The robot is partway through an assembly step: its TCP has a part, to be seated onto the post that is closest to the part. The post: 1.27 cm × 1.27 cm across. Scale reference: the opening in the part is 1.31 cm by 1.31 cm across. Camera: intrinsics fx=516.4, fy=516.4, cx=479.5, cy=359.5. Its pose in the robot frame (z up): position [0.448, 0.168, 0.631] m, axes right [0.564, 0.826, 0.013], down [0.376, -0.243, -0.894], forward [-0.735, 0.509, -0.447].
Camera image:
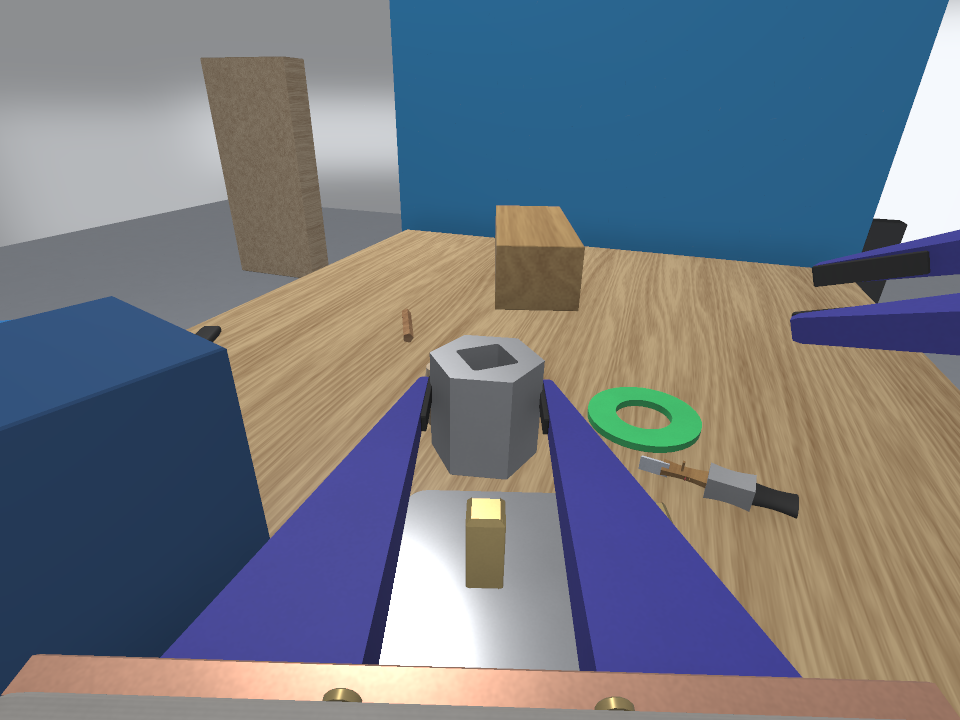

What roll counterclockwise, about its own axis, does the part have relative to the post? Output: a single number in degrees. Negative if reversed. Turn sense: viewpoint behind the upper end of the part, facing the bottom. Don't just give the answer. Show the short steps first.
Across its bottom, its midline runs from (440, 458) to (523, 438)
Matched to the post, that would run from (437, 446) to (529, 450)
So it's rolled about 25° counterclockwise
So: 25
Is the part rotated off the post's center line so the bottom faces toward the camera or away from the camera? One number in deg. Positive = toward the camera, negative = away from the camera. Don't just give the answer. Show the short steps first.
Bottom at (483, 448)
30 mm back along its center line: (486, 356)
If it were straight, that would be at (485, 356)
The difference has a component of 0.2 px away from the camera
At about 1.65 px/mm, that's 0.2 / 1.65 = 0.1 mm
Its upper end leans asin(0.1 / 30) = 0° that way
So: 0
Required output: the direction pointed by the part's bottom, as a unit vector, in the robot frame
[0.00, -0.01, -1.00]
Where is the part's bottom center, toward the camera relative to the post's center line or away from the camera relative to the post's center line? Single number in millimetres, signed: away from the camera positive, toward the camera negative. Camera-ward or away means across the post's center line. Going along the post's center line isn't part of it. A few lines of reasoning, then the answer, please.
Bottom at (483, 448), post at (486, 508)
Gap along the axis ≈ 25.2 mm
Pushed straight on, it lands at (482, 513)
Its miss has a component of 5.3 px toward the camera
Scale that way ≈ 2.23 px/mm
Offset = 5.3 / 2.23 = 2.4 mm
So: -2.4
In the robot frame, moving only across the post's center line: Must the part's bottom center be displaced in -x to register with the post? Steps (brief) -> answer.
Move right ≈ 1.2 mm, along [0.58, 0.81, 0.00]
Move away from the camera ≈ 2.4 mm, along [-0.81, 0.58, 0.00]
x: 1.2 × 0.58 + 2.4 × -0.81 = -1.2 mm
So: Yes
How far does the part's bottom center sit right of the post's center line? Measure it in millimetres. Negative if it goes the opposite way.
-1.2
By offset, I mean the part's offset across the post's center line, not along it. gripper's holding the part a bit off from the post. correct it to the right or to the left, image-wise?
to the right
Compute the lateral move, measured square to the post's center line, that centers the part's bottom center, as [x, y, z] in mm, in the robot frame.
[-1.3, 2.3, 0.0]
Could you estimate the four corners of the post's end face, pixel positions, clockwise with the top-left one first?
(470, 496), (502, 497), (502, 520), (468, 520)
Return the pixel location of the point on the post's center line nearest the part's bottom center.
(487, 443)
